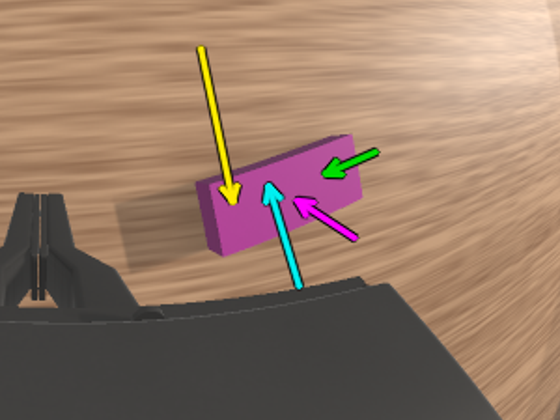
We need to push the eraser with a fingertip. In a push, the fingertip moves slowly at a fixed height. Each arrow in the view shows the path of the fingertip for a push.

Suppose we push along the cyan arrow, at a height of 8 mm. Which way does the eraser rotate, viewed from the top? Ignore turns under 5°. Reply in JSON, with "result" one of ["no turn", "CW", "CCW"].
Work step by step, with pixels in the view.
The push goes from (299, 286) to (268, 185).
In the view, it goes mostly up.
The center of mass is at (285, 191).
The push's line passes left of the center of mass.
Pushing up, left of the center of mass, turns it clockwise.
Answer: {"result": "CW"}
